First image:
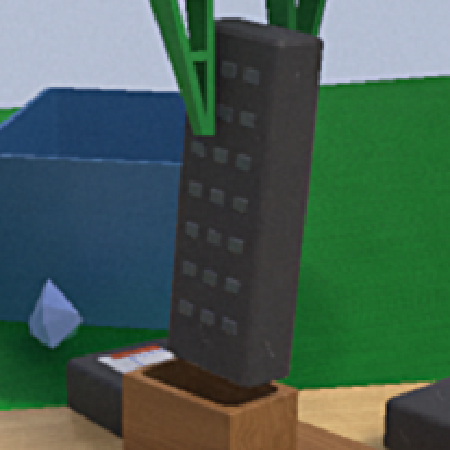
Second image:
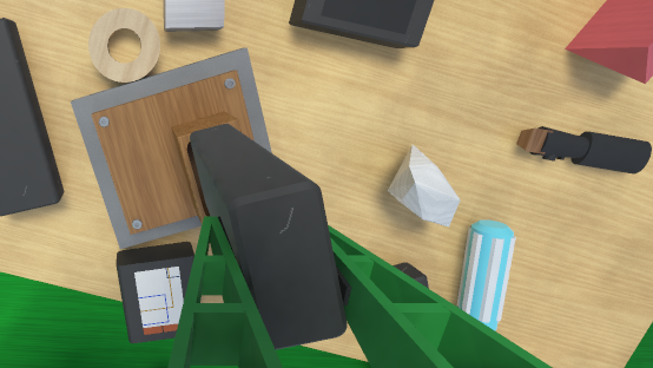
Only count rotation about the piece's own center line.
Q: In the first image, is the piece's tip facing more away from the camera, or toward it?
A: away
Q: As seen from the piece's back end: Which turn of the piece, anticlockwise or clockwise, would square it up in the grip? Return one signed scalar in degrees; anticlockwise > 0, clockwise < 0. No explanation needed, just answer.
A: -15
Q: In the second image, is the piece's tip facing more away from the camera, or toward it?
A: away
